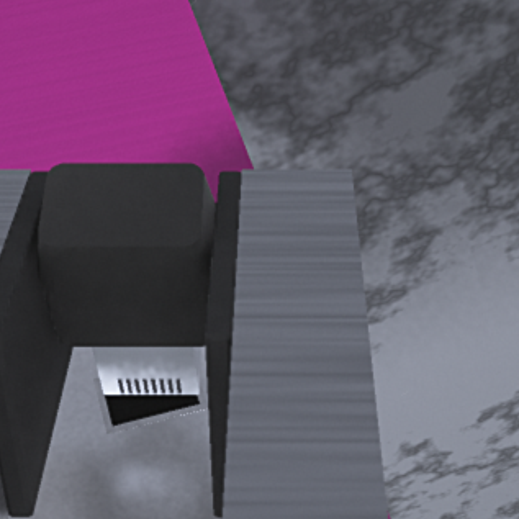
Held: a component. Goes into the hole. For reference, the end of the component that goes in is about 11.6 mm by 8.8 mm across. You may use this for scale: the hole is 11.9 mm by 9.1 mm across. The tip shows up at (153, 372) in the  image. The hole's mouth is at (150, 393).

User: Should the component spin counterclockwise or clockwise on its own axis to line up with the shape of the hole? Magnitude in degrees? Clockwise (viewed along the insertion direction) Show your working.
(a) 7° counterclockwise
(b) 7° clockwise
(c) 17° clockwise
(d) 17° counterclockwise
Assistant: Across its tip, its midline runs from (106, 372) to (200, 372)
Matched to the hole, that would run from (107, 384) to (198, 360)
So it's rolled about 17° clockwise
Answer: d
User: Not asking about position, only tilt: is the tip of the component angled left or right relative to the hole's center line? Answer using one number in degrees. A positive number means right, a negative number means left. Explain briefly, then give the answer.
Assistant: Tip at (153, 372)
30 mm back along its center line: (126, 222)
If it were straight, that would be at (135, 221)
The difference has a component of 9.2 px left
At about 9.9 px/mm, that's 9.2 / 9.9 = 0.9 mm
Its tail end leans asin(0.9 / 30) = 2° that way, so its tip points right
Answer: +2
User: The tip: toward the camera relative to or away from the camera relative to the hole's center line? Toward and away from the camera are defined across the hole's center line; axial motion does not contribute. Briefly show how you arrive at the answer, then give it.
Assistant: Tip at (153, 372), hole at (150, 393)
Gap along the axis ≈ 10.8 mm
Pushed straight in, it lands at (158, 414)
Its miss has a component of 21.6 px toward the camera
Scale that way ≈ 6.59 px/mm
Offset = 21.6 / 6.59 = 3.3 mm
Answer: toward
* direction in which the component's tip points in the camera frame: [0.00, 0.56, 0.83]
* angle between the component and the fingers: 70°
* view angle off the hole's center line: 30°
